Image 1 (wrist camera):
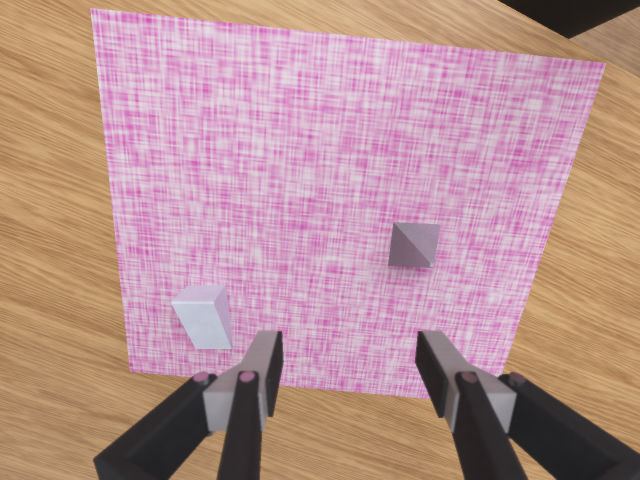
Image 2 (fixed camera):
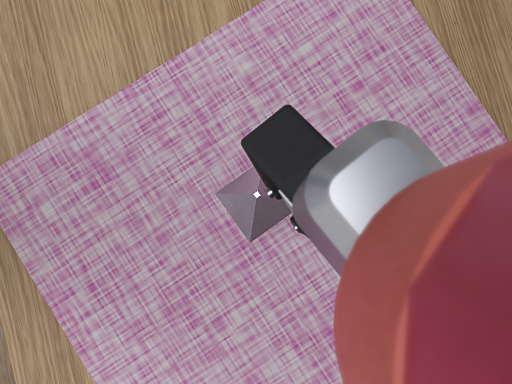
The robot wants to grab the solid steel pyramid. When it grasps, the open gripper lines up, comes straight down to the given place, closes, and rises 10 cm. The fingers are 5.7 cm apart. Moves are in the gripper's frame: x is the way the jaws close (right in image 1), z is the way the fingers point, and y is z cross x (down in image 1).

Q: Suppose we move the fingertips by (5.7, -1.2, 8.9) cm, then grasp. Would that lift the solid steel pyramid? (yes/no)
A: yes
